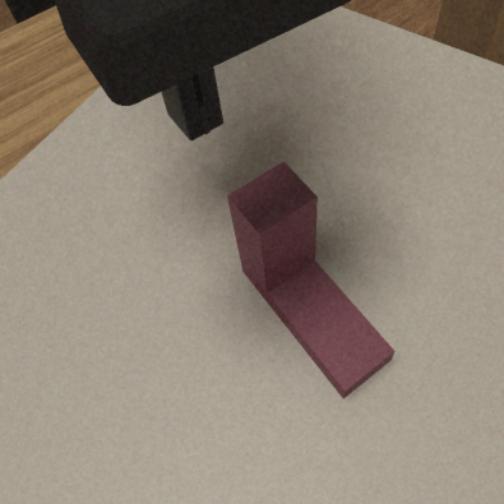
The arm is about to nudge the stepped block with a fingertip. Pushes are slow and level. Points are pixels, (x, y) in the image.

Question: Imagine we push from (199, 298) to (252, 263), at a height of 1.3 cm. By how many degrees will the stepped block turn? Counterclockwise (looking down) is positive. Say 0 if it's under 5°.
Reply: -13
